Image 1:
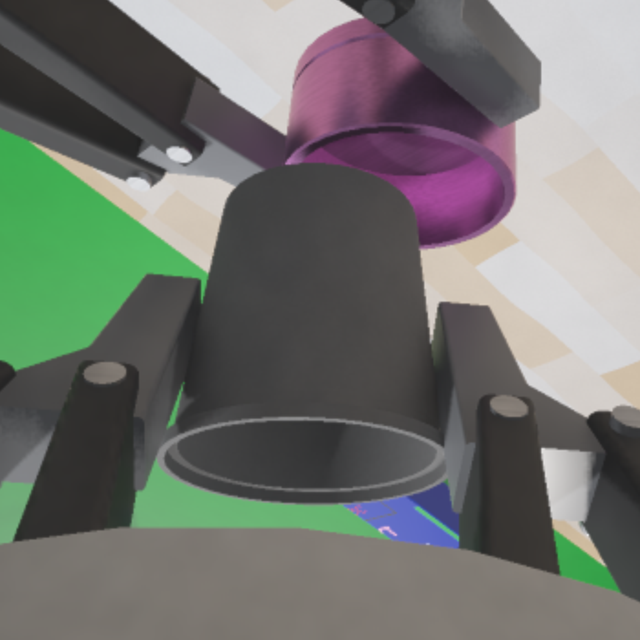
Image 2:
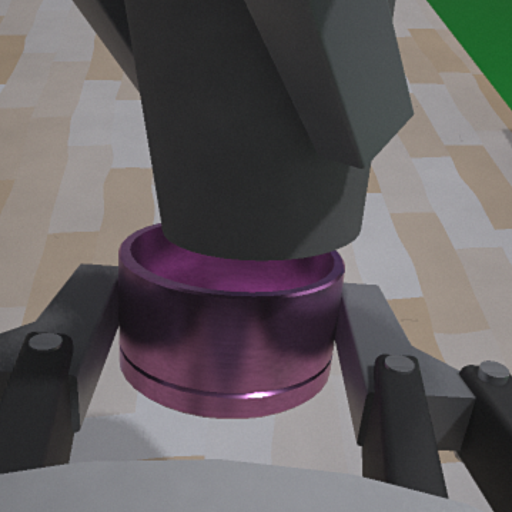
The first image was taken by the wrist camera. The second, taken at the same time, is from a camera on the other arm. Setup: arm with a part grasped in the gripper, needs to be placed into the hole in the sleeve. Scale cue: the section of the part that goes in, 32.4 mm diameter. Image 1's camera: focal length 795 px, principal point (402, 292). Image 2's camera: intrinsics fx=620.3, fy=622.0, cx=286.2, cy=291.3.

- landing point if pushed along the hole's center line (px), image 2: (257, 280)
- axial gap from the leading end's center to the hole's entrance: 10 mm
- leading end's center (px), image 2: (262, 224)
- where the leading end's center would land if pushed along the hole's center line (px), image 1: (325, 173)
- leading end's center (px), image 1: (320, 222)
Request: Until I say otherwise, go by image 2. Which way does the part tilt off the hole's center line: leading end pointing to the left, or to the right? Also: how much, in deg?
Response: 5 degrees right
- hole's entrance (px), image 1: (398, 196)
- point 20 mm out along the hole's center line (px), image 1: (392, 296)
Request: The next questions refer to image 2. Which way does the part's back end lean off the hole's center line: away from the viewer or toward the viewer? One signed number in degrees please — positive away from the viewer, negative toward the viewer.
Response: -1
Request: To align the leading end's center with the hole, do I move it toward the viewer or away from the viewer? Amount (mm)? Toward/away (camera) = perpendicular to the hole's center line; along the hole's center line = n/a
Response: 14 mm away
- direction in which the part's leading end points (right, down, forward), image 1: [-0.01, -0.87, 0.49]
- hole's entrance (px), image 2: (234, 251)
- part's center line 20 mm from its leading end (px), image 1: (315, 328)
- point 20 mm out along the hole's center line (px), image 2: (241, 145)
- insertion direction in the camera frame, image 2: [-0.10, 0.91, 0.39]
